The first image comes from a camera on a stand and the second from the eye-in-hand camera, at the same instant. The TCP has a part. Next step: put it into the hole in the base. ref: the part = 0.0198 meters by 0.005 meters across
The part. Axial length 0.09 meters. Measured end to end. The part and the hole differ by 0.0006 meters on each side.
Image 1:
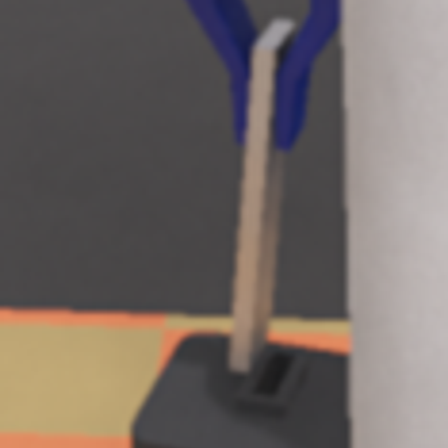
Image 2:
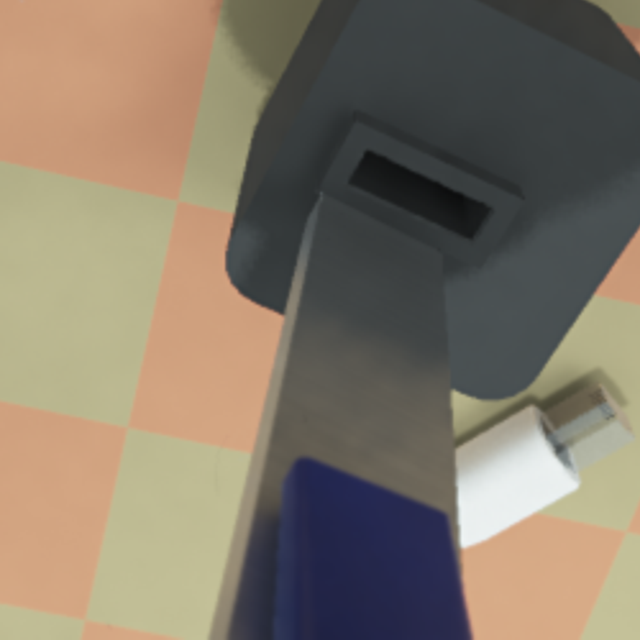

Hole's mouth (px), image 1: x=274, y=372
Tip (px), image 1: x=249, y=354
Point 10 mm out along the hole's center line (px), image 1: x=274, y=339
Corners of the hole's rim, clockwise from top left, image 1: x=273, y=349, x=296, y=353, x=275, y=396, x=251, y=392
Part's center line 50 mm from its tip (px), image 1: x=263, y=180
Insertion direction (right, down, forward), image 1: [0.04, 0.88, 0.47]
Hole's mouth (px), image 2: x=420, y=197
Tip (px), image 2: x=374, y=235
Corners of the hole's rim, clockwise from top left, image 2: x=366, y=150, x=492, y=209, x=471, y=241, x=347, y=184
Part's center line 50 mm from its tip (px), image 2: x=356, y=459
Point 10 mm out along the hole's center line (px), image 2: x=424, y=232
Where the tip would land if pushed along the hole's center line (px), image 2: x=374, y=228
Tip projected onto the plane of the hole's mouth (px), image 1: x=249, y=360
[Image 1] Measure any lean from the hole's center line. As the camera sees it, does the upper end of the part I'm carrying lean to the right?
Yes
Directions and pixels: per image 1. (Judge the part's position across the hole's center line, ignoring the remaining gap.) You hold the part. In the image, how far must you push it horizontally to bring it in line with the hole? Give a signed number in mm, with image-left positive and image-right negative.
-6.5 mm
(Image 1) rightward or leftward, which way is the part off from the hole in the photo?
leftward
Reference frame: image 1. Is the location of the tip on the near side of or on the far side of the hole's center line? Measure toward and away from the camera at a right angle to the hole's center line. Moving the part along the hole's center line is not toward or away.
Far side
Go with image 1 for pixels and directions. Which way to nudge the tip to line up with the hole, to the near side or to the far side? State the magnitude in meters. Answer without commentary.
Near side, 0.0055 m
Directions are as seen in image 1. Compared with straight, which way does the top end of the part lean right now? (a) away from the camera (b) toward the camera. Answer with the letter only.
a
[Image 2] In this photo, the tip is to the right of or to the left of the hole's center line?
Left
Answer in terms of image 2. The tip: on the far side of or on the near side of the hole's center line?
Far side
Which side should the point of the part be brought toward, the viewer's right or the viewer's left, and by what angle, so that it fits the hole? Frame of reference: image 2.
The viewer's left, 2.8°
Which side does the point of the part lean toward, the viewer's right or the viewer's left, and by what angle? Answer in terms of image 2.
The viewer's right, 2.8°
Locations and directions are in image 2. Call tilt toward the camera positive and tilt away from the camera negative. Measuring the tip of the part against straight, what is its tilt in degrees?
-5.1°
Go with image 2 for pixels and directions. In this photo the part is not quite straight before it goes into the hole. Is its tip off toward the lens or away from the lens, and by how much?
Away from the lens, 5.1°
